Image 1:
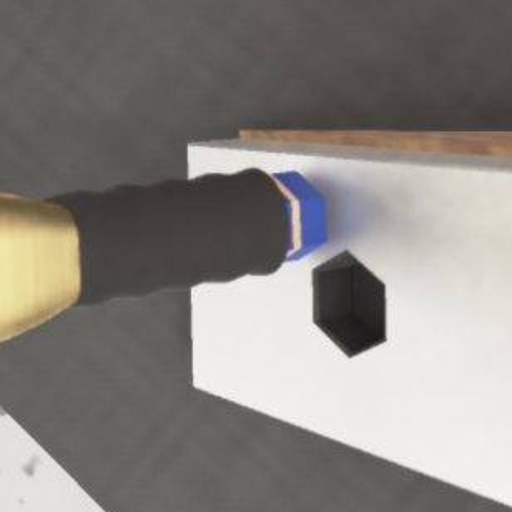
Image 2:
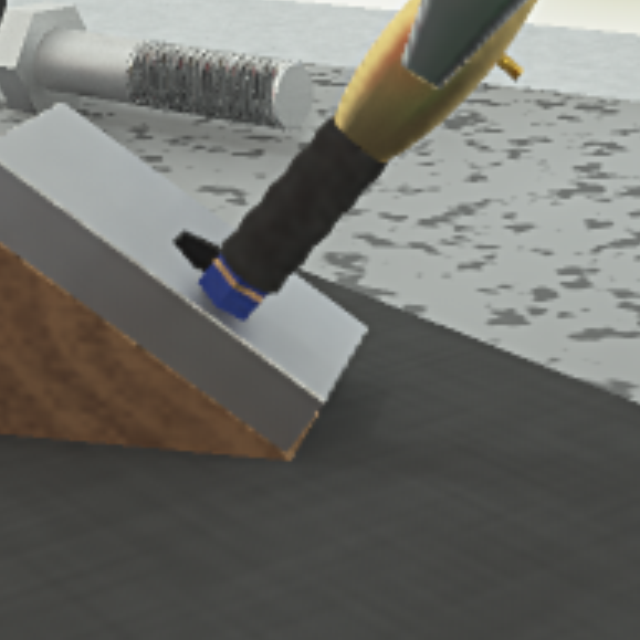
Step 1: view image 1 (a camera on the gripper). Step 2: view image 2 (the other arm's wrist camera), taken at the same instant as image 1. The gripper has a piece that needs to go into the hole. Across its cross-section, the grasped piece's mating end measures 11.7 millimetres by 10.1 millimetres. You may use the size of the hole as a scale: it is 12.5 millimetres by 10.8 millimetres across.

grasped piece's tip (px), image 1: (300, 214)
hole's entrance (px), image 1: (347, 304)
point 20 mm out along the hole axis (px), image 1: (226, 328)
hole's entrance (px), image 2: (205, 256)
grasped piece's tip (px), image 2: (224, 297)
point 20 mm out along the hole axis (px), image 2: (269, 166)
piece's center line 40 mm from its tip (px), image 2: (378, 119)
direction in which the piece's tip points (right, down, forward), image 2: [-0.63, 0.71, 0.31]
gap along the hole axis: 0.6 mm
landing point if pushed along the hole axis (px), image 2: (222, 299)
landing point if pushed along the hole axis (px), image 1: (303, 214)
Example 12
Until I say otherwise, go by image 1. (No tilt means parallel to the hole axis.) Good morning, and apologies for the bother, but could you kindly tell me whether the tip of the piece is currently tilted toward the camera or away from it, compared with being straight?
Toward
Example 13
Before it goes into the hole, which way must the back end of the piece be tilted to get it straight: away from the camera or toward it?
The back end must be tilted 5° toward the camera.
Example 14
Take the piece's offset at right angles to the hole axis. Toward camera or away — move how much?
4.1 mm toward the camera.
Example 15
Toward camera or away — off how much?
4.1 mm away from the camera.
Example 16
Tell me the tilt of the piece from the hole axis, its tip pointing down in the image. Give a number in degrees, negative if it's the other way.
-1
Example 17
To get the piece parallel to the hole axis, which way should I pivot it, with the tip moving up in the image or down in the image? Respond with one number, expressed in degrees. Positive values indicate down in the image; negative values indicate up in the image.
+1
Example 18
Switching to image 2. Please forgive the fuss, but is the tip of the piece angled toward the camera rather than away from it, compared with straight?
Yes
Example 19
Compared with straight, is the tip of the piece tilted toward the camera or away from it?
The tip is tilted 2° toward the camera.
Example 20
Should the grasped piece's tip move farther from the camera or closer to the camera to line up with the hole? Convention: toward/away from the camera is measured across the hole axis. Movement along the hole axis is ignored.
farther
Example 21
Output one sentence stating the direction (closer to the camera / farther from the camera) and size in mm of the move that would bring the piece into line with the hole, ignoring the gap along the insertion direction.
Move it 10.8 mm farther from the camera.
